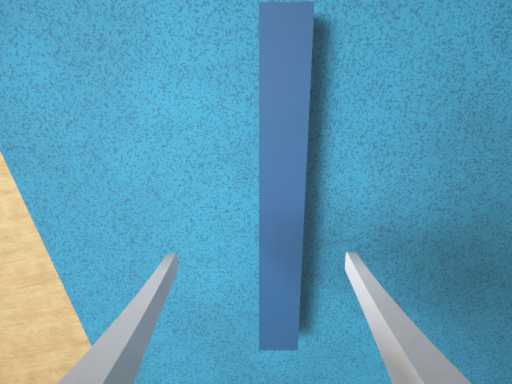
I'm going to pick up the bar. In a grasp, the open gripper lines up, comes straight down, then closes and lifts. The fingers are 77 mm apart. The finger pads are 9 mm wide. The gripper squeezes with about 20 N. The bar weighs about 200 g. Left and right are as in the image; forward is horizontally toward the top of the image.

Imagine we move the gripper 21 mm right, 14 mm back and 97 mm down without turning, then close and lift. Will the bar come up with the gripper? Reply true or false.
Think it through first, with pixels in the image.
Open fingertips: [237, 209] and [339, 209]
Their height above the table: 10 mm
Way in: clear.
The fingers overlap it by 18 mm from their tips.
Width at the pads: 31 mm
Once gripped, the pads press on it head-on.
Weight: about 200 g
Center of mass: [280, 200], 9 mm horizontally from the middle of where it's gripped
The pads can hold that.
Answer: true

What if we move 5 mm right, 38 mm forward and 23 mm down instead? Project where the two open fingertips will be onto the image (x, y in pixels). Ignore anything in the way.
[193, 168] and [351, 166]

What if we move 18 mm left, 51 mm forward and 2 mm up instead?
[122, 152] and [314, 150]
